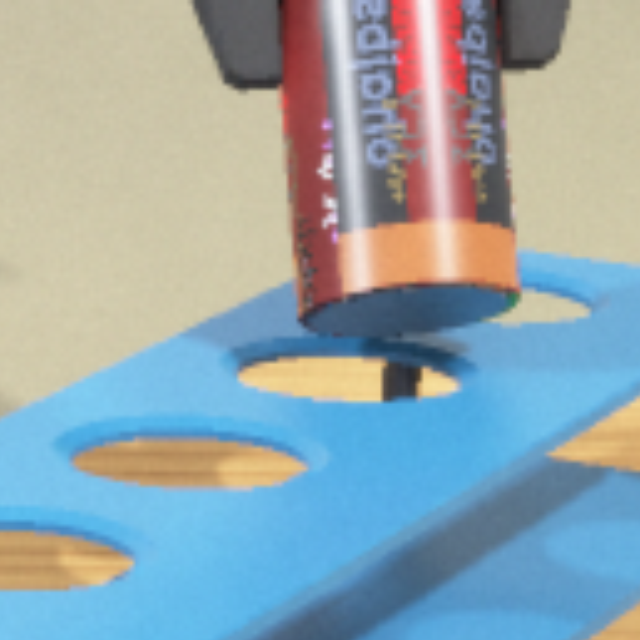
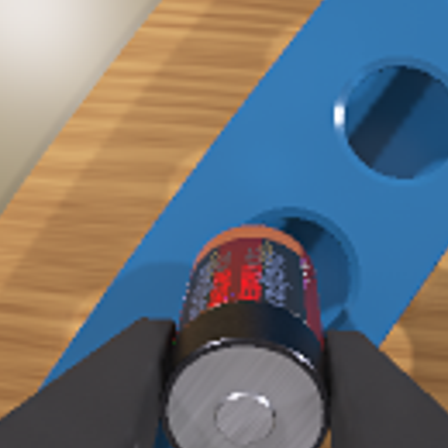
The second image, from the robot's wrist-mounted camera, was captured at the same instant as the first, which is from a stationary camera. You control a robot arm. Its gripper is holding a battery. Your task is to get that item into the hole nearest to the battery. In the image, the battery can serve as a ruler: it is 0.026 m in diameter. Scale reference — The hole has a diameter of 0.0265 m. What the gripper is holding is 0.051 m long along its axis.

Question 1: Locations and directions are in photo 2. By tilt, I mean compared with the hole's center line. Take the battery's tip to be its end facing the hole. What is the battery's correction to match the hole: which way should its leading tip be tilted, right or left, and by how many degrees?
Right, 2 degrees
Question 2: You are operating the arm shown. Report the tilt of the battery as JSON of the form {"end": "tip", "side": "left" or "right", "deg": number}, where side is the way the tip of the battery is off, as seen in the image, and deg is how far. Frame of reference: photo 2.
{"end": "tip", "side": "left", "deg": 2}
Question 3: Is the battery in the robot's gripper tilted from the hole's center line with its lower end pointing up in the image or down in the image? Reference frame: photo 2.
up
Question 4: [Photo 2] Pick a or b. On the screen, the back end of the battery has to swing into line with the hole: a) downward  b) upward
b
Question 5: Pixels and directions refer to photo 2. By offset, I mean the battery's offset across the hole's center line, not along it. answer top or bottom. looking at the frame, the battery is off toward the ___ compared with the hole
bottom
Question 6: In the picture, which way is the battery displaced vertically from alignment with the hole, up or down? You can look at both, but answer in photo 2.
Down
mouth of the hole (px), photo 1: (348, 367)
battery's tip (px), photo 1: (409, 312)
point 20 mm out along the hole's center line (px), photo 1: (359, 197)
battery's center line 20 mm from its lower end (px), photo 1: (395, 144)
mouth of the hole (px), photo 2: (289, 277)
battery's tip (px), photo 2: (253, 283)
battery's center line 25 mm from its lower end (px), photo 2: (249, 339)
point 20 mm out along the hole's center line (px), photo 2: (286, 268)
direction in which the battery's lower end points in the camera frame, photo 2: [-0.01, -0.42, 0.91]
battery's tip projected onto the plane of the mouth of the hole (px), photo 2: (255, 286)
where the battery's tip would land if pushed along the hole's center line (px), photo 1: (406, 362)
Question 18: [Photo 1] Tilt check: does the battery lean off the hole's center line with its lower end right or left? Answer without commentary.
right
